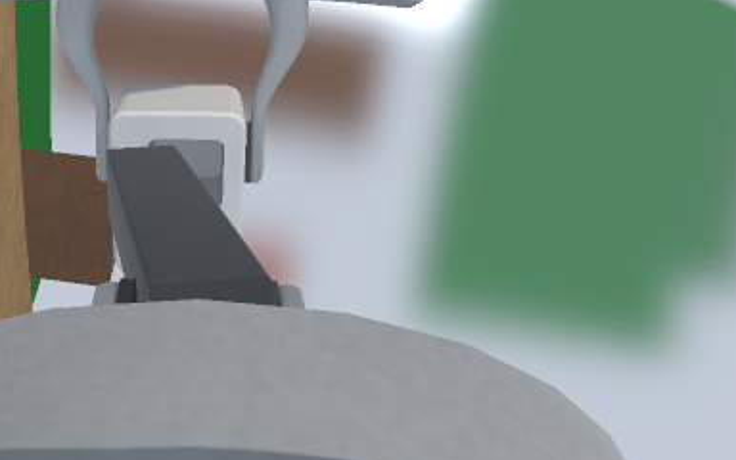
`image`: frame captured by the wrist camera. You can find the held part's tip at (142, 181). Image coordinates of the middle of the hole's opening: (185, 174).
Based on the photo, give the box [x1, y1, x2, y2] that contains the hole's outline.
[148, 139, 224, 208]
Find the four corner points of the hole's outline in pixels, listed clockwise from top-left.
(148, 139), (224, 140), (222, 208), (149, 207)
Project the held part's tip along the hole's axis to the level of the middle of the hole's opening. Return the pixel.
(146, 162)
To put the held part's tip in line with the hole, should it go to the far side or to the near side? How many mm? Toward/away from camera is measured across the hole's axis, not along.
far side, 1.6 mm
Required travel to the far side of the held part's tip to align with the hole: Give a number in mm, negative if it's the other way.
1.6
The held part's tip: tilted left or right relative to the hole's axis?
left
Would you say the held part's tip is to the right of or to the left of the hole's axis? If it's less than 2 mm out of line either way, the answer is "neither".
left
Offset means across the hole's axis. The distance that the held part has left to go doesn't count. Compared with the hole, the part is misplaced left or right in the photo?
Left
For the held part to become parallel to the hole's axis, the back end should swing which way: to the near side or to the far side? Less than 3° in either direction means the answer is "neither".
far side
